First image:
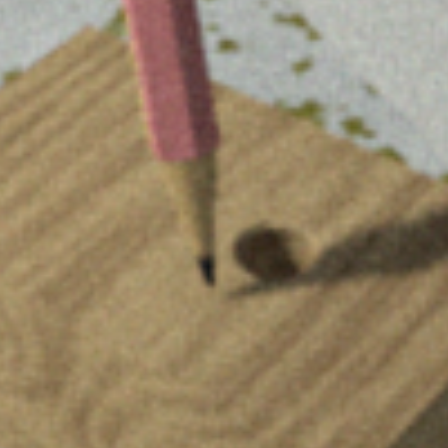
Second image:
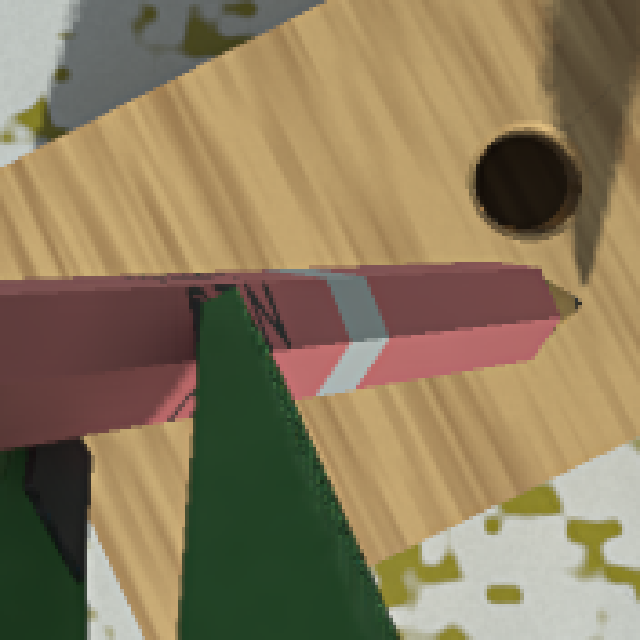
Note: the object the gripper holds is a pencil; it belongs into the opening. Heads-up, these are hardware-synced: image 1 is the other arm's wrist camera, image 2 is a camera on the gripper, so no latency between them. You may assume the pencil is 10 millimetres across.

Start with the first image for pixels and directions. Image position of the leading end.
(210, 285)

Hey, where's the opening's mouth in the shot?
(276, 250)

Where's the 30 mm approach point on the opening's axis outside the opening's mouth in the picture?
(275, 79)

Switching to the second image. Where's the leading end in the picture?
(576, 303)

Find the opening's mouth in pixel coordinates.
(528, 181)

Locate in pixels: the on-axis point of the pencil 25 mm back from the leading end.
(494, 311)

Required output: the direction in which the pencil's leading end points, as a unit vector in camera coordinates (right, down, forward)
[0.49, 0.13, 0.86]

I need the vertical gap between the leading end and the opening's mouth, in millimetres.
2.1

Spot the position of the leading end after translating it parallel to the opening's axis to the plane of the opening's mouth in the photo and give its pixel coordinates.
(575, 302)

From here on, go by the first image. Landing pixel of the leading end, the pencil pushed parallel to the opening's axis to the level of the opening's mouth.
(210, 297)

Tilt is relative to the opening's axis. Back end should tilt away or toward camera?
toward

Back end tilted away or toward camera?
away

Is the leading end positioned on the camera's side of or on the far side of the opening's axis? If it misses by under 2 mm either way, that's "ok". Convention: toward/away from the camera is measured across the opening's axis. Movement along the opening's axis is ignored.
Camera's side

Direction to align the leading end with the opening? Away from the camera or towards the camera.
Away

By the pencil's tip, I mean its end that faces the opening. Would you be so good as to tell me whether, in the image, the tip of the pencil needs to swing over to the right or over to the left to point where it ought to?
It needs to swing 8° over to the left.
